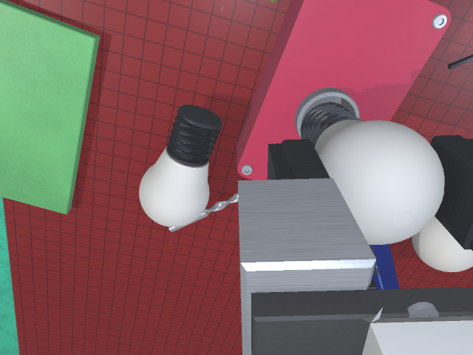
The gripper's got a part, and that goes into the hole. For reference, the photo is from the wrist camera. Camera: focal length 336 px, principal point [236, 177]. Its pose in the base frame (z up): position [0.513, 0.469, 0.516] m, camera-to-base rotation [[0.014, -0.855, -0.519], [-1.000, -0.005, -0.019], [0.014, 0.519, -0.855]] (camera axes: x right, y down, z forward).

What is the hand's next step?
Swing the part's tail end 3.5° to the left, pivoting on its leading end. Shift the part 2.4 mm to the right. Then push it straight in.
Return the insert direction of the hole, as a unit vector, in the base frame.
[0.00, 0.00, -1.00]
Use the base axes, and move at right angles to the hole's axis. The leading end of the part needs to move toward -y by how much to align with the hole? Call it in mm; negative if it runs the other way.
2.4
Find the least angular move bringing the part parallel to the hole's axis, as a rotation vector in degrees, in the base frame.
[-3, -2, 0]
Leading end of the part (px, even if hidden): [325, 126]
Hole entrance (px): [328, 122]
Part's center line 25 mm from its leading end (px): [343, 148]
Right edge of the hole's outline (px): [355, 122]
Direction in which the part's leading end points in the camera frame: [-0.07, -0.49, 0.87]
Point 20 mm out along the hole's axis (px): [339, 140]
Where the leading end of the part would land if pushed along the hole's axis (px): [323, 123]
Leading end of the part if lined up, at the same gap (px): [330, 126]
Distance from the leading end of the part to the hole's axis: 2.4 mm
